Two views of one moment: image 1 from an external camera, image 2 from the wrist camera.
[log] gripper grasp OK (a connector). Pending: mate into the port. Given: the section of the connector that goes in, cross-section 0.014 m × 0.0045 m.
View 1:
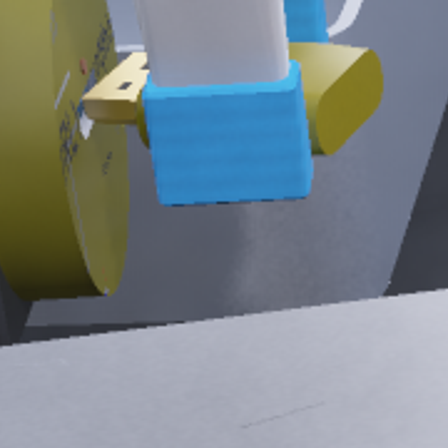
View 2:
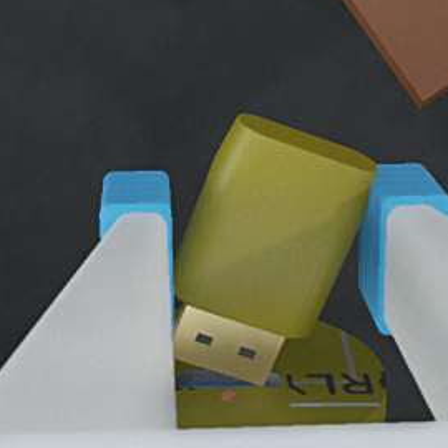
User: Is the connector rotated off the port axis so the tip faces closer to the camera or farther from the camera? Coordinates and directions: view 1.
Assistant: Farther
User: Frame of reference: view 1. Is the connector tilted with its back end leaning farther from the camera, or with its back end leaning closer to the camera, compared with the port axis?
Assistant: Closer
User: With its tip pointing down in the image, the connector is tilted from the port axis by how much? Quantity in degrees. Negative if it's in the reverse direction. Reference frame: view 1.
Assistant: -5.6
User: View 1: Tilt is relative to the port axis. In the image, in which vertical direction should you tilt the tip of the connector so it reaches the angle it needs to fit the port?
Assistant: Down
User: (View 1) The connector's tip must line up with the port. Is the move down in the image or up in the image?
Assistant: Down
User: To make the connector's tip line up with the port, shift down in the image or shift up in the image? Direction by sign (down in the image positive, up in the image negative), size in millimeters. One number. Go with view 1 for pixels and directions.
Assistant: 2
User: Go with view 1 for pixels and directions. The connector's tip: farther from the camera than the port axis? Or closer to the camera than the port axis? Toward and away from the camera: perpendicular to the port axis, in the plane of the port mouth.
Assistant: Farther
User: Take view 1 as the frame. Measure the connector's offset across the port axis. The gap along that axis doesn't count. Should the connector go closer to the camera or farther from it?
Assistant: Closer
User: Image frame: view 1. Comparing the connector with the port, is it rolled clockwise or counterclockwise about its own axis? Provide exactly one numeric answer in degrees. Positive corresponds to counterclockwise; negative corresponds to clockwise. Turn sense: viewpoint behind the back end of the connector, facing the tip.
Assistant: 2.9
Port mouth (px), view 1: [88, 106]
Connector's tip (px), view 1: [110, 90]
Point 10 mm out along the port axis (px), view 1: [167, 100]
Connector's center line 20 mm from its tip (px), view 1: [250, 97]
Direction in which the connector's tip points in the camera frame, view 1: [-0.94, -0.10, 0.32]
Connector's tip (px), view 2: [213, 364]
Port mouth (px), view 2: [228, 378]
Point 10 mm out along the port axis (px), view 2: [227, 311]
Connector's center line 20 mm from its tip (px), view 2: [267, 237]
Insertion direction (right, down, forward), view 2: [0.02, 0.95, 0.30]
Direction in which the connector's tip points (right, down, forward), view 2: [-0.34, 0.88, 0.33]
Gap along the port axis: 3 mm
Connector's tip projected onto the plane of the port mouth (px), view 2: [213, 382]
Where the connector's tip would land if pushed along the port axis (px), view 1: [89, 92]
